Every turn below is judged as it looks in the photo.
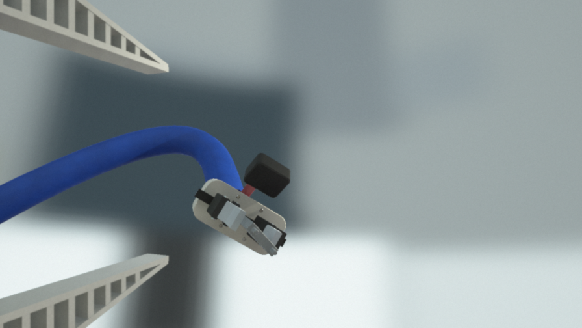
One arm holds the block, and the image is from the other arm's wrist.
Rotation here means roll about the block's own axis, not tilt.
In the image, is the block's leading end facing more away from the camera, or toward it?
toward
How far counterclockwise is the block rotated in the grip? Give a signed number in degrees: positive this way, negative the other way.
-17.0
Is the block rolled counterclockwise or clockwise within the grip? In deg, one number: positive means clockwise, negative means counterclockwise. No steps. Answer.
17.0
